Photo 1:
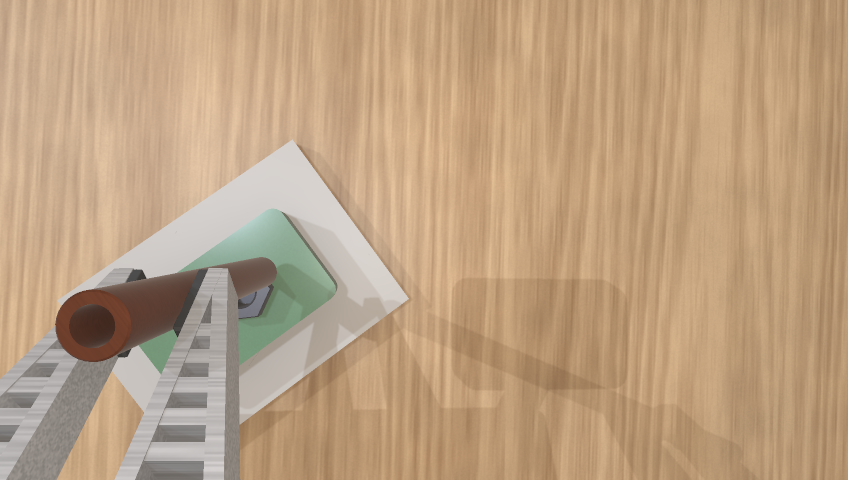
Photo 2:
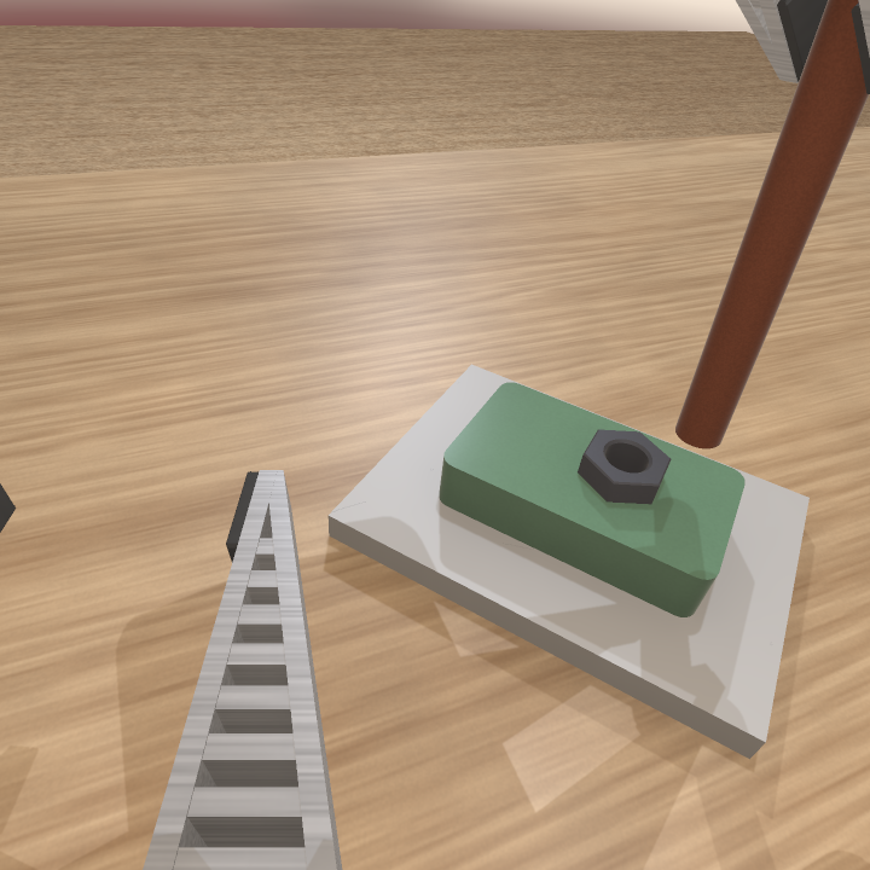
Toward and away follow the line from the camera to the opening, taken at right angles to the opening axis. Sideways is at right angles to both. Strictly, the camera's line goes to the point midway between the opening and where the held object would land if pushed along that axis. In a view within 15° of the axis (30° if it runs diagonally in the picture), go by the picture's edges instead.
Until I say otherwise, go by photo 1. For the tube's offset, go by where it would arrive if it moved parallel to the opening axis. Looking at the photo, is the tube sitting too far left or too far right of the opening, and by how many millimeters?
Too far right, 10 mm
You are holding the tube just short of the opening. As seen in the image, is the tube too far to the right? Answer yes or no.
Yes
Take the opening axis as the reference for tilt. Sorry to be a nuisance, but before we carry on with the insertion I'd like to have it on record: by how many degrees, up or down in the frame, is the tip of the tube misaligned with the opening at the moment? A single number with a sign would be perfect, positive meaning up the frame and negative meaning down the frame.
+1.7°
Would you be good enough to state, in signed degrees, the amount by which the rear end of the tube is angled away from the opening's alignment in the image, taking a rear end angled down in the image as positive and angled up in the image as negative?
+1.7°
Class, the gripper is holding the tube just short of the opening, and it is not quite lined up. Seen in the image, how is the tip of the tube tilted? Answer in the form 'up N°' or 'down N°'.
up 1.7°
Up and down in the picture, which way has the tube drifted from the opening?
Up
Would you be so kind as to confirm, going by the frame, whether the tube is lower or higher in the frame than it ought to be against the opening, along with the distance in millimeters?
Higher, 8 mm
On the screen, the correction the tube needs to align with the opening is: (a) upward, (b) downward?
(b) downward
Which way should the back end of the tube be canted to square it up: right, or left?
It should be canted right.
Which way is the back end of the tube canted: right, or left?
It's canted left.
